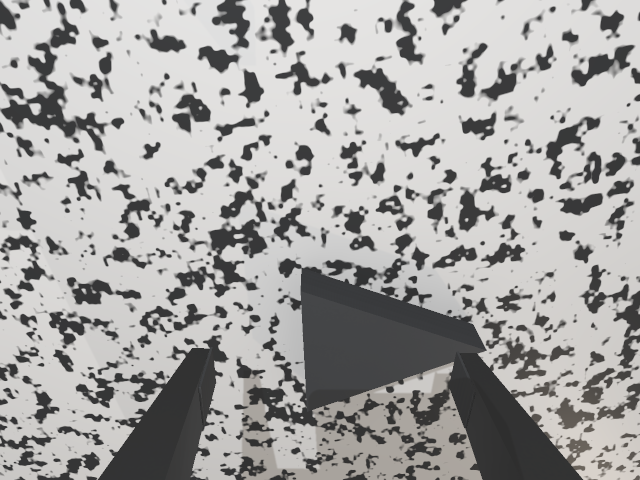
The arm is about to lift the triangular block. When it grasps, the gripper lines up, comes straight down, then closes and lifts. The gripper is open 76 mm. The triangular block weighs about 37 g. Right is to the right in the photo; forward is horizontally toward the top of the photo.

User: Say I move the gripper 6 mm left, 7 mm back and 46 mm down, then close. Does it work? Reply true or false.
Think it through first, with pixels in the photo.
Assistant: Open fingertips: [223, 300] and [405, 304]
Their height above the table: 5 mm
Way in: a finger hits the triangular block at [412, 325].
Answer: false

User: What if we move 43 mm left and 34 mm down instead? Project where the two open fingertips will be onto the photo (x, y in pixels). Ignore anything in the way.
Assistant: [119, 303] and [317, 307]

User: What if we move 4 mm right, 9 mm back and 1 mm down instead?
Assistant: [230, 382] and [460, 385]

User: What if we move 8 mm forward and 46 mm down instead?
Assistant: [235, 269] and [423, 273]

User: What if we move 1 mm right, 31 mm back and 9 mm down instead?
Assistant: [231, 413] and [437, 415]

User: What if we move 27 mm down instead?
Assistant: [228, 314] and [432, 318]

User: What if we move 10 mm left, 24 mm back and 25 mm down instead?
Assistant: [209, 368] and [402, 371]
